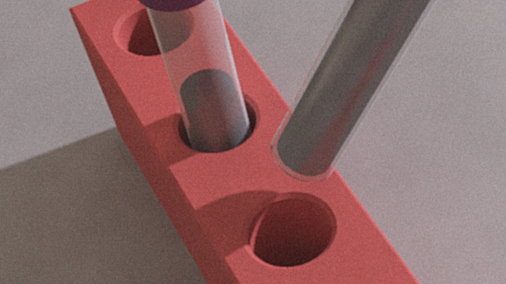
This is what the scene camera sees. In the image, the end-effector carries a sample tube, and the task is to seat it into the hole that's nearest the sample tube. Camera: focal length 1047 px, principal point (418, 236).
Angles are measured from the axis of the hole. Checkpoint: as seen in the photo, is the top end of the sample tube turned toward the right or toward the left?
right
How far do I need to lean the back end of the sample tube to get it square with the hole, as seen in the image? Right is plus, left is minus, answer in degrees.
-30.6°
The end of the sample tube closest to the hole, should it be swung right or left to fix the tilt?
It should be swung right.
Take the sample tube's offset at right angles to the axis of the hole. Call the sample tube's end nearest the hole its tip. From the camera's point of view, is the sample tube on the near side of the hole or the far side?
The far side.
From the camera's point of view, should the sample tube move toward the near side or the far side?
Toward the near side.
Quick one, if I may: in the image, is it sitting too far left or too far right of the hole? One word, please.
right
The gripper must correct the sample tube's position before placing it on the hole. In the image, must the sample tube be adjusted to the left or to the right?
To the left
